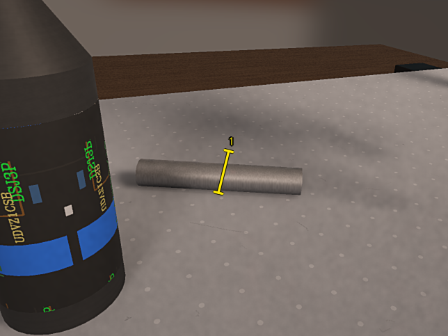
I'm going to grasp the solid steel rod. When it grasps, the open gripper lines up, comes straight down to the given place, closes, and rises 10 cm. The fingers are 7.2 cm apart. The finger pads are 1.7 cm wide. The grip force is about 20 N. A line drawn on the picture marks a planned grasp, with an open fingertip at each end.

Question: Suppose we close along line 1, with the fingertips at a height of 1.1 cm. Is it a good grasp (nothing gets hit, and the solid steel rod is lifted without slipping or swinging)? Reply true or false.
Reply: true
